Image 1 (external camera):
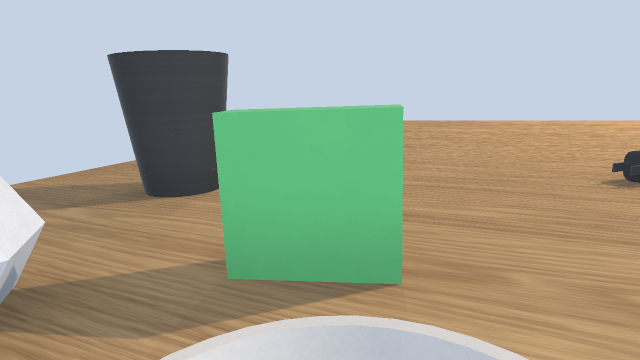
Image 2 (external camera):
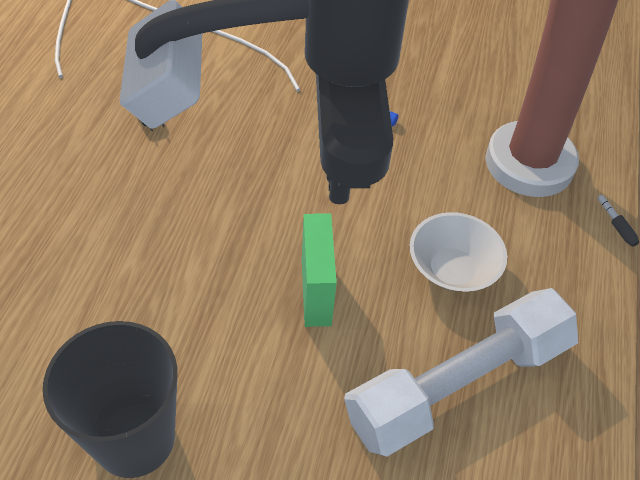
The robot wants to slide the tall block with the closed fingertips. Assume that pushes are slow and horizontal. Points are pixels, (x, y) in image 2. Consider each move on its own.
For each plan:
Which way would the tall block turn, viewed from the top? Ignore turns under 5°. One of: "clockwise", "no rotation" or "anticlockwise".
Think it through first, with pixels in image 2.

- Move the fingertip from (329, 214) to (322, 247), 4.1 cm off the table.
Center of mass: (317, 270)
The line of the push goes through the center of mass.
That leaves almost no lever to turn it.
Answer: no rotation

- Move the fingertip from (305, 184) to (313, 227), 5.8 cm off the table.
Center of mass: (317, 270)
The line of the push goes through the center of mass.
That leaves almost no lever to turn it.
Answer: no rotation
